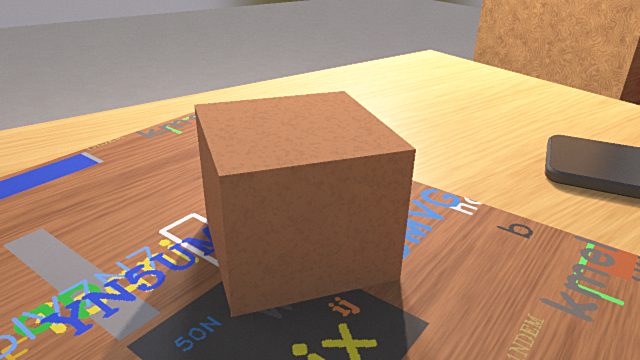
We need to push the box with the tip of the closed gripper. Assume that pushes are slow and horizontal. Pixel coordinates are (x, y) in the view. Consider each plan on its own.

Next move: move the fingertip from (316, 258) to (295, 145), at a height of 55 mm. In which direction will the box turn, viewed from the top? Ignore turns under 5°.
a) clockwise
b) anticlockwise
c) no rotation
c

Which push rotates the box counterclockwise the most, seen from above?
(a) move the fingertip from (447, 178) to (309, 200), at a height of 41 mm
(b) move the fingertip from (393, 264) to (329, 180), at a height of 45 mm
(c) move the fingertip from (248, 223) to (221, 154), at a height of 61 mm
(b)
